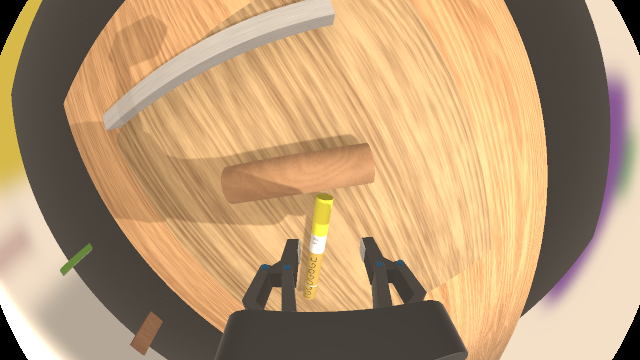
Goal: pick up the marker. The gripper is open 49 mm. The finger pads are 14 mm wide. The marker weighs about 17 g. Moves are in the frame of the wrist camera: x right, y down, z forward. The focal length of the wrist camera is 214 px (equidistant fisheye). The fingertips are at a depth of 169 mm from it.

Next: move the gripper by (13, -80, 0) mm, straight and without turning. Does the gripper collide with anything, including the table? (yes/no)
yes

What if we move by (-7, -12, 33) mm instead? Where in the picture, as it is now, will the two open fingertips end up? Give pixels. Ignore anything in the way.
(296, 223) and (347, 223)

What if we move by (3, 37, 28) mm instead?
(306, 272) and (356, 270)

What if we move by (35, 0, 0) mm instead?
(343, 245) and (399, 242)

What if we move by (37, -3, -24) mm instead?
(349, 251) and (412, 246)

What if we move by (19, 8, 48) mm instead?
(323, 239) and (369, 237)

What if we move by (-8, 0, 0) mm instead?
(291, 245) and (351, 244)

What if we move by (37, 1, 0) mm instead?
(345, 246) and (401, 242)
